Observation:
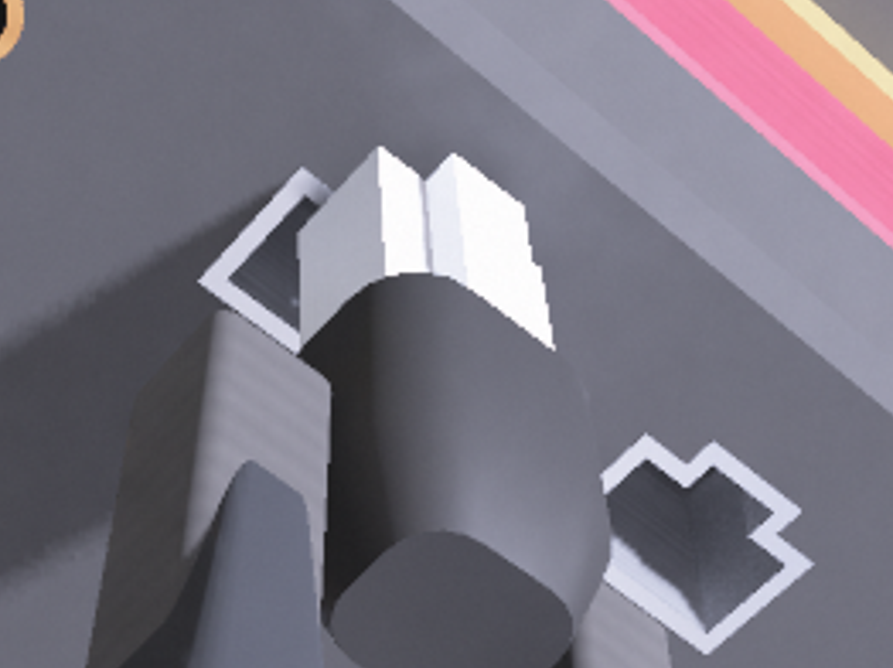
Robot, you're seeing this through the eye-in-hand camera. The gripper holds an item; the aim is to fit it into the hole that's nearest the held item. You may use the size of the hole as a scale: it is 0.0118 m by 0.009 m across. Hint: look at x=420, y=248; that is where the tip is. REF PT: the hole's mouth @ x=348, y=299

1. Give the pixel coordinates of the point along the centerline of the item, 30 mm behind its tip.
x=448, y=583
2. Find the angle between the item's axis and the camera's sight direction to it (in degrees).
29°
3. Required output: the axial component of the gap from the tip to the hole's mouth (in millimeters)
2 mm
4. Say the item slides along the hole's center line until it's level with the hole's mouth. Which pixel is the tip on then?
x=420, y=235
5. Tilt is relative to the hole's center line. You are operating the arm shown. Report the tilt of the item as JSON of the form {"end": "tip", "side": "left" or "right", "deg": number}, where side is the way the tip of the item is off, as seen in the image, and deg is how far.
{"end": "tip", "side": "left", "deg": 2}
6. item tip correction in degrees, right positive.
2
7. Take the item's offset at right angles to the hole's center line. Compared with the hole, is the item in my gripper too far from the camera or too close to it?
It's too close to the camera.
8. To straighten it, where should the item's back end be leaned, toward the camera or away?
It should be leaned toward the camera.
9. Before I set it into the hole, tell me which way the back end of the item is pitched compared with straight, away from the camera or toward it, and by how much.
Away from the camera by 2°
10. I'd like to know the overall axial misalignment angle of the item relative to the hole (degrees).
3°
